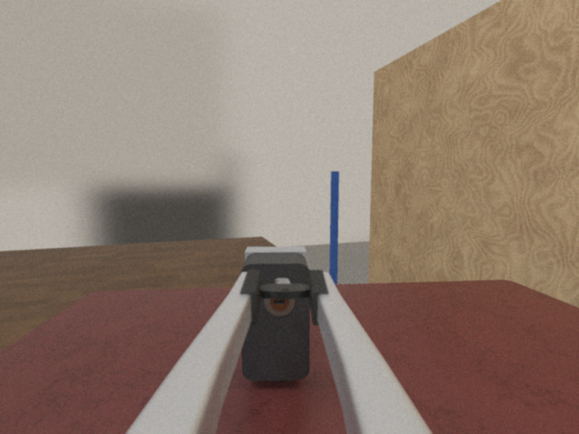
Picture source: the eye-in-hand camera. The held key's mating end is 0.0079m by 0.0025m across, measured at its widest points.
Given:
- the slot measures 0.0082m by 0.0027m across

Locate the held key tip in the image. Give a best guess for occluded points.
(281, 280)

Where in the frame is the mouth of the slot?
(279, 301)

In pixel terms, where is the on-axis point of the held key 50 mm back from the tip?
(286, 295)

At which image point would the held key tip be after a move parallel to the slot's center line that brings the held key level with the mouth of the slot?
(280, 266)

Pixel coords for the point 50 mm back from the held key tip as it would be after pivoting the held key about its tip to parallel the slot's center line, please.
(282, 313)

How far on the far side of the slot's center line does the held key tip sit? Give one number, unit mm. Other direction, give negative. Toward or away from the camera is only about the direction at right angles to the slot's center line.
-25.7

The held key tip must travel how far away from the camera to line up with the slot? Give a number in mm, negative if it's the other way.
25.7

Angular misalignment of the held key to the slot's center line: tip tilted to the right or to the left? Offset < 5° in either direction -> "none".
none

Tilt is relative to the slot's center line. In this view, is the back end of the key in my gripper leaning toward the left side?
No

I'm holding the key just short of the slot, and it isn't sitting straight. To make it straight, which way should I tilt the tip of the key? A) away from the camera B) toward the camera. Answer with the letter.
B

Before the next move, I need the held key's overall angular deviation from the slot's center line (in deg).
10°
